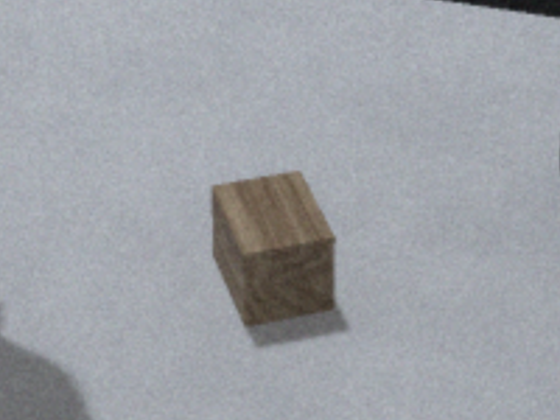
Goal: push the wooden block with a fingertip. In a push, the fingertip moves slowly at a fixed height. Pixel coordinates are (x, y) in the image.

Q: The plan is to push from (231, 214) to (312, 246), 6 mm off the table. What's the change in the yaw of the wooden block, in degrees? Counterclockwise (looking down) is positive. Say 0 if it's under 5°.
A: -27
